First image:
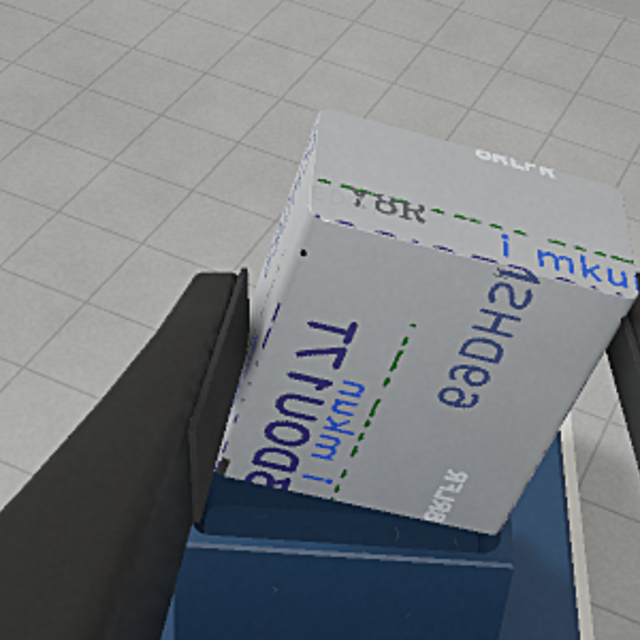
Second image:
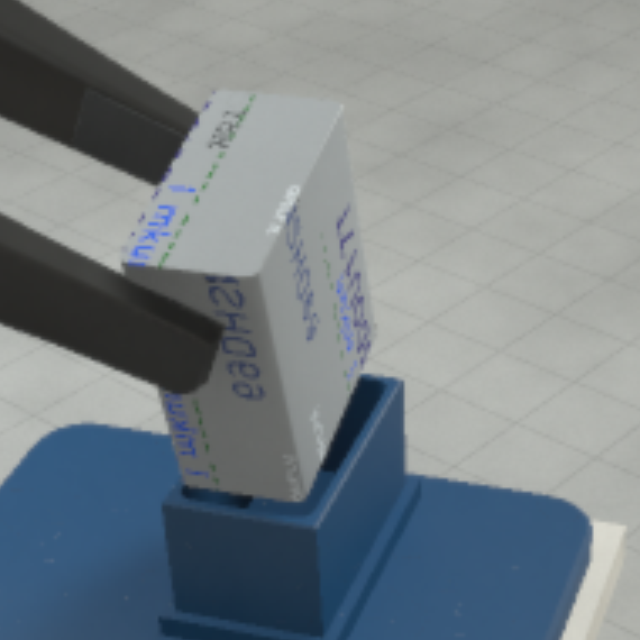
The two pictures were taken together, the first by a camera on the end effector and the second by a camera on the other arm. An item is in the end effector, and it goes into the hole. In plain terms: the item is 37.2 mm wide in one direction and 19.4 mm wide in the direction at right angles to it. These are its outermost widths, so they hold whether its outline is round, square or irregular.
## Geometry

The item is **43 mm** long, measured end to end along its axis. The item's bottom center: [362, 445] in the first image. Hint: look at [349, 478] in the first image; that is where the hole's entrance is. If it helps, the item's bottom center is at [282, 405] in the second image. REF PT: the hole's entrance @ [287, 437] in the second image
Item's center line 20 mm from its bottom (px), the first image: [411, 339]
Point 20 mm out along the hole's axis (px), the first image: [361, 370]
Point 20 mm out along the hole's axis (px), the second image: [278, 323]
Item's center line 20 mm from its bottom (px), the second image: [261, 305]
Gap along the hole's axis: 7 mm
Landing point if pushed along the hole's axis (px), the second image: [285, 441]
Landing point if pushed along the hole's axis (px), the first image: [358, 479]
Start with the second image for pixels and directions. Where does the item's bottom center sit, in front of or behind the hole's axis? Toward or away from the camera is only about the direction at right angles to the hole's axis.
In front
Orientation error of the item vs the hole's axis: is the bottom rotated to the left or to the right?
Right
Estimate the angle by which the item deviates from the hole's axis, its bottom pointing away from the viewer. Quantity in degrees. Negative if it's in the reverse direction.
12
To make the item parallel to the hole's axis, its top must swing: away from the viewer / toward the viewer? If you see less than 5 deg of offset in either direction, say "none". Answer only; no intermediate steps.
Away
